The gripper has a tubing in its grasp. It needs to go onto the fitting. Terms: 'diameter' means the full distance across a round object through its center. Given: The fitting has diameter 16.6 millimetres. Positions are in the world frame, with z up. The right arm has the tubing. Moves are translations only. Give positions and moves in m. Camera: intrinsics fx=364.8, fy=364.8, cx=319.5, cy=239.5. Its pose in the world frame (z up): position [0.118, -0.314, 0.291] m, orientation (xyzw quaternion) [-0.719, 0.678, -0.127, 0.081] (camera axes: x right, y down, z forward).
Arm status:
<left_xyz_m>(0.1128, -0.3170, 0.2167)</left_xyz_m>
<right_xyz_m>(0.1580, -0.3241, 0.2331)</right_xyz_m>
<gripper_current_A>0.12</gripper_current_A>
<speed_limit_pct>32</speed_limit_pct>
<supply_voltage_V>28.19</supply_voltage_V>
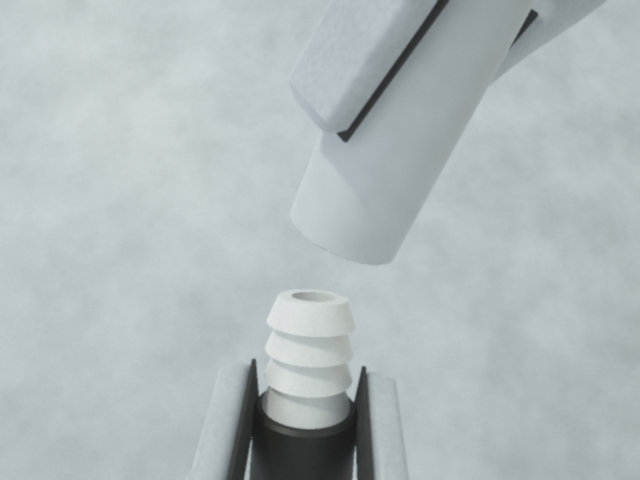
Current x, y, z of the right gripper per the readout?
(0.1580, -0.3241, 0.2331)
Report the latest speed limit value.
32%
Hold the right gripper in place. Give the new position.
(0.1580, -0.3241, 0.2331)
